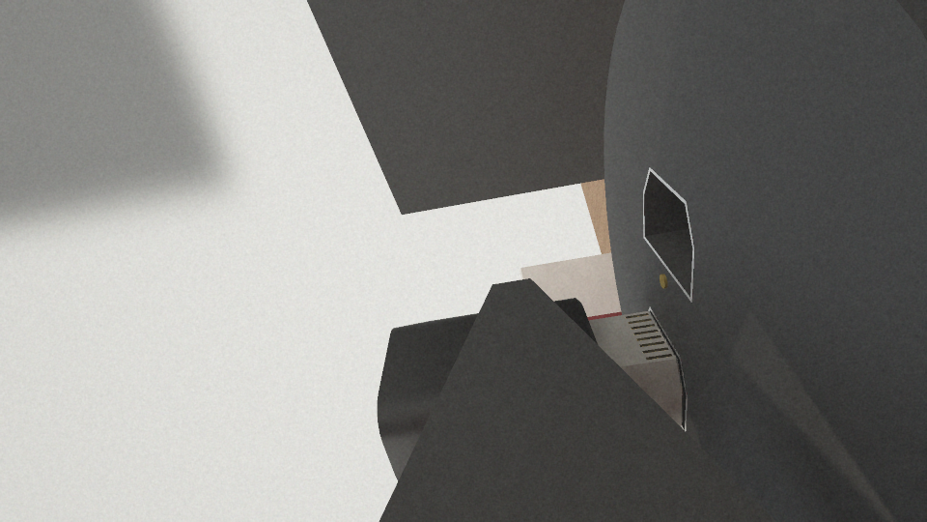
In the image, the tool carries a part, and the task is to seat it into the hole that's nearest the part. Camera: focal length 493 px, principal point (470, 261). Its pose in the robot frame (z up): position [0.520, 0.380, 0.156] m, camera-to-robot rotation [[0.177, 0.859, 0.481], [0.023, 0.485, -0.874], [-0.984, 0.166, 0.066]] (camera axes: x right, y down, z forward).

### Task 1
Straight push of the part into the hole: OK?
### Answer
Yes. It's lined up and straight, so push it straight in.

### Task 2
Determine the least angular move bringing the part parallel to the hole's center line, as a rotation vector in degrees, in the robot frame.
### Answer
[0, 0, 0]

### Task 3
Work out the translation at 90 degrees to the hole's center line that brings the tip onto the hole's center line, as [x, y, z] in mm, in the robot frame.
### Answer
[0.3, 0.0, 0.0]

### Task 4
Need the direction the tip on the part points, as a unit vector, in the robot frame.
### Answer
[0.00, 0.00, -1.00]

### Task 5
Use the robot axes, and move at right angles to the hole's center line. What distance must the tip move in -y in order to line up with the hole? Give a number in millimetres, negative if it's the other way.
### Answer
0.0
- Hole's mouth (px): (663, 361)
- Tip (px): (662, 360)
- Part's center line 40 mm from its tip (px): (405, 399)
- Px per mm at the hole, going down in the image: 6.9
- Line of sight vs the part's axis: 75°
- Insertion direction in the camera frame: [0.98, -0.17, -0.07]
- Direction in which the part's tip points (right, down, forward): [0.98, -0.16, -0.07]

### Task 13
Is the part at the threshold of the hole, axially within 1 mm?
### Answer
Yes
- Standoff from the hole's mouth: 0.2 mm
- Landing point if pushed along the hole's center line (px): (663, 360)
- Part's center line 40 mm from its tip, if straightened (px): (404, 399)
